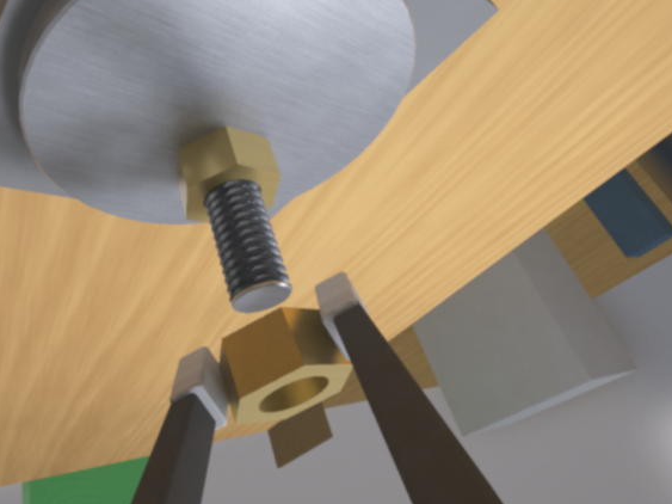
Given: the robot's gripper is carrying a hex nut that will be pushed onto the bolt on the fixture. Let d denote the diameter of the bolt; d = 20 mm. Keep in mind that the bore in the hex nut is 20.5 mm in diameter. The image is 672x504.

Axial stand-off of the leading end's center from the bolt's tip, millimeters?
12.6 mm
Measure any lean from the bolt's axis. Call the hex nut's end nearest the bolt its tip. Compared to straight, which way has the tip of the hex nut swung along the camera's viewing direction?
Away from the camera
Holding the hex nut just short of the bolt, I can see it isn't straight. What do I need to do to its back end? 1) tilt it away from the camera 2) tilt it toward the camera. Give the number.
1
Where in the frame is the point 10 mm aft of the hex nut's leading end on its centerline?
(285, 370)
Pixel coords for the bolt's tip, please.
(262, 299)
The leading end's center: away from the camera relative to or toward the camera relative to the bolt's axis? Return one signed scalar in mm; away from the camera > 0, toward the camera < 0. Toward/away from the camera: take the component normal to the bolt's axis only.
-0.9
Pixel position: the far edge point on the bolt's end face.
(265, 310)
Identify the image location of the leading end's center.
(272, 338)
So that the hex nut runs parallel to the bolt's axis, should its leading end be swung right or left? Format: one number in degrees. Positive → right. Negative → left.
+4
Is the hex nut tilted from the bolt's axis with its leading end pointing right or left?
Left
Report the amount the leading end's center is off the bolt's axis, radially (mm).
0.9
